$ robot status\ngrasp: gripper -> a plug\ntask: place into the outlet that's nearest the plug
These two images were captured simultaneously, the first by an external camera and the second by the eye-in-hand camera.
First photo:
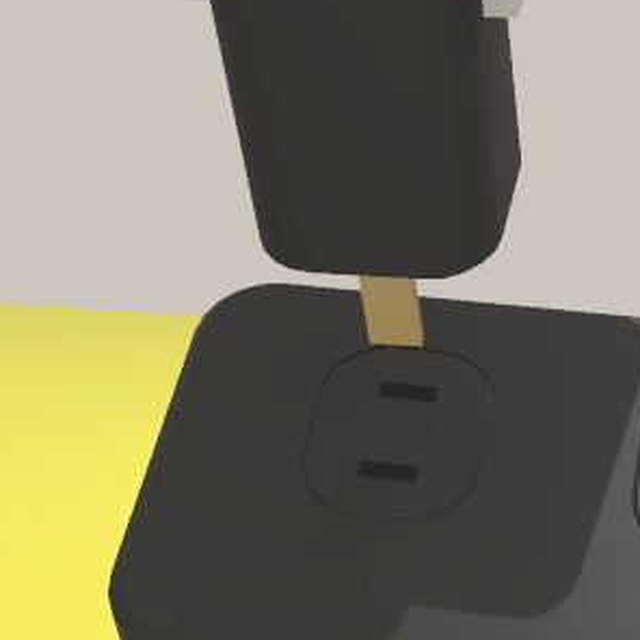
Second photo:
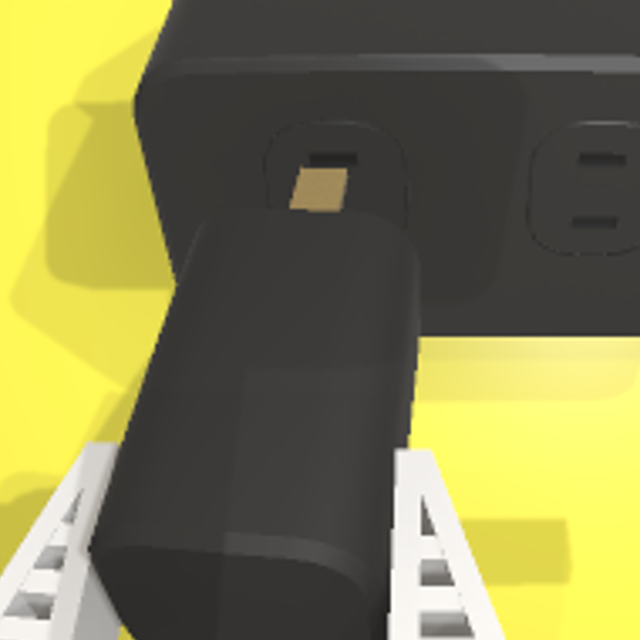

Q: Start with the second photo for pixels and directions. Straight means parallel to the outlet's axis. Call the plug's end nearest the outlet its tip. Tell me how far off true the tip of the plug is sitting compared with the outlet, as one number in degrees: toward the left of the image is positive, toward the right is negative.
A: -4°

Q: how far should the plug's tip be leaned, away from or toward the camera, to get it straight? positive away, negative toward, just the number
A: -3°

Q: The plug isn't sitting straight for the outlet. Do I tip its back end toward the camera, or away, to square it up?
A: Away

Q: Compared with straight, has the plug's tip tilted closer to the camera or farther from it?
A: Farther from the camera.

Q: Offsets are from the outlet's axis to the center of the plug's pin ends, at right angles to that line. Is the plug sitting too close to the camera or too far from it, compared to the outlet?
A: Too close

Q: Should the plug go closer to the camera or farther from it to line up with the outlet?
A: Farther

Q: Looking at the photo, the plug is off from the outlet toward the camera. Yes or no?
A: Yes

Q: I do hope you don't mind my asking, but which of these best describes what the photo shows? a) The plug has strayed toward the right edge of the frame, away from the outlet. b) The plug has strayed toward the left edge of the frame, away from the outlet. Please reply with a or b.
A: b
